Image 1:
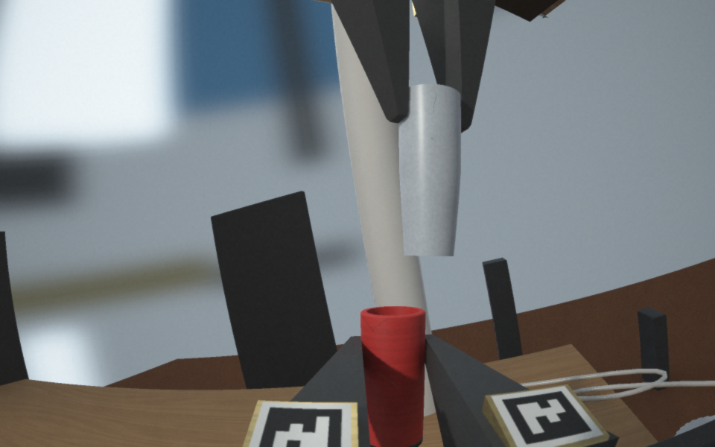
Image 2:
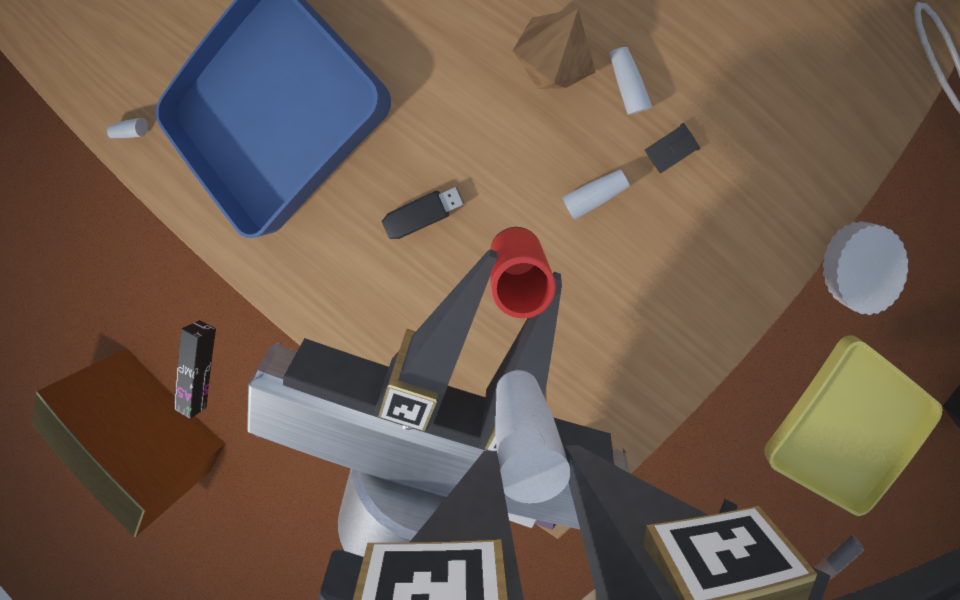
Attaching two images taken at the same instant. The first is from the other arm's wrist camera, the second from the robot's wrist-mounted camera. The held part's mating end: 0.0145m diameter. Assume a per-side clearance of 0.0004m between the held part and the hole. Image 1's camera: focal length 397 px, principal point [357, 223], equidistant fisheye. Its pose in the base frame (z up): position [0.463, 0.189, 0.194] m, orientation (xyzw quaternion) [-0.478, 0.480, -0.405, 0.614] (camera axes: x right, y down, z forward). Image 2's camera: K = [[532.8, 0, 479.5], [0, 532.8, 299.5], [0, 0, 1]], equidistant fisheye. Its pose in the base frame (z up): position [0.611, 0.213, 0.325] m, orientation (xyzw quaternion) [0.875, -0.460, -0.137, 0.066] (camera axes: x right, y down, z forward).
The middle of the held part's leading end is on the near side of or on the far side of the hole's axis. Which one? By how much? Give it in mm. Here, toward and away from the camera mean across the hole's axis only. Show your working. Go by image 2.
Image 2: leading end at [517, 388], hole at [523, 288]
Image 1: leading end at [428, 255], hole at [392, 310]
Let g be the gap along the axis, d the offset away from image 2's camera, and s the offset to the right in image 2
s ≈ -5.5 mm
In image 2 it looks 26.6 mm out along the axis: 0.32 g + 0.94 d + 0.05 s = 26.6
In image 1 it looks 12.4 mm out along the axis: 0.99 g - 0.14 d + 0.09 s = 12.4
Solving: g = 16.3 mm, d = 23.0 mm
So: 23.0 mm to the far side
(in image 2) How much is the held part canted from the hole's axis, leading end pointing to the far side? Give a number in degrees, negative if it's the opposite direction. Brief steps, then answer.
Leading end at [517, 388]
30 mm back along its center line: [530, 453]
If it were straight, that would be at [523, 453]
The difference has a component of 0.8 px to the far side
At about 3.53 px/mm, that's 0.8 / 3.53 = 0.2 mm
Its rear end leans asin(0.2 / 30) = 0° that way
So: 0
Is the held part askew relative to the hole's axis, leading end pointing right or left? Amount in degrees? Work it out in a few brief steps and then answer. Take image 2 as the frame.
Leading end at [517, 388]
30 mm back along its center line: [530, 453]
If it were straight, that would be at [523, 453]
The difference has a component of 6.3 px right
At about 4.45 px/mm, that's 6.3 / 4.45 = 1.4 mm
Its rear end leans asin(1.4 / 30) = 3° that way, so its leading end points left
So: 3° left
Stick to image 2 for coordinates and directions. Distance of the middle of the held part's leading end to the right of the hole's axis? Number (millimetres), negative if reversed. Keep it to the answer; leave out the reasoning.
-5.5
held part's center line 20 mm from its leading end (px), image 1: [430, 169]
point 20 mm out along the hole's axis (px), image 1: [392, 241]
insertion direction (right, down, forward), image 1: [0.01, 1.00, -0.05]
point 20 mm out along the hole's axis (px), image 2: [528, 313]
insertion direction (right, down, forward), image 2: [0.01, -0.34, 0.94]
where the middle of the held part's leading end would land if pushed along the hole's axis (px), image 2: [514, 362]
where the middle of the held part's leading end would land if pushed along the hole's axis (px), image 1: [429, 325]
